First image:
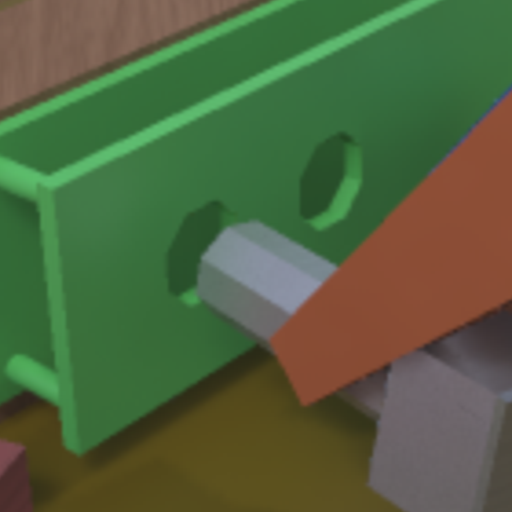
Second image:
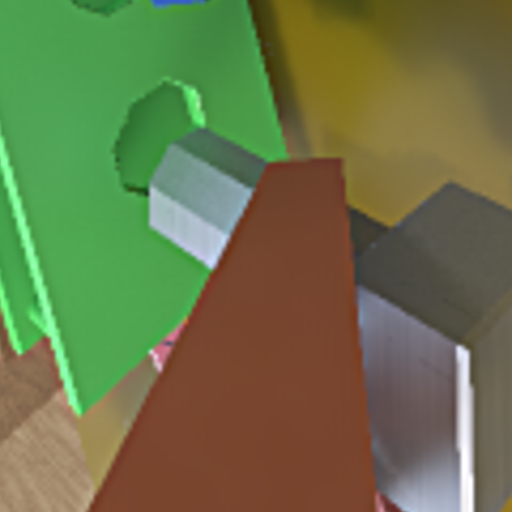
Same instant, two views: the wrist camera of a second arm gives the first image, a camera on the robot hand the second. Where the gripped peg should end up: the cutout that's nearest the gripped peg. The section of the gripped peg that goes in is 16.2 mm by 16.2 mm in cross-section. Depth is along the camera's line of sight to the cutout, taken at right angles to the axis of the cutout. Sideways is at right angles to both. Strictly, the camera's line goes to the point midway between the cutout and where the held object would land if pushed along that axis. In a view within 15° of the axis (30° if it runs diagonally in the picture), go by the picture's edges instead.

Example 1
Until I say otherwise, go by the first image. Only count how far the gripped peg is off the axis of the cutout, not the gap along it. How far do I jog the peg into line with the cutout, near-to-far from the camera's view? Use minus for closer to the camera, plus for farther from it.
+3.9 mm
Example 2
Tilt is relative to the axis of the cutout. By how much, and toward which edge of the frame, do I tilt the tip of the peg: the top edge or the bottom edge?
6° toward the bottom edge
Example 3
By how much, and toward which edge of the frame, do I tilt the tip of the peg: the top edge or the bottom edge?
6° toward the bottom edge
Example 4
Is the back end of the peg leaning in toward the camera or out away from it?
toward
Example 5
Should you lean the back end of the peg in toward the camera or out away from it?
away
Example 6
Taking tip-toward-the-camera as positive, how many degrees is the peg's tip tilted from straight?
-3 degrees
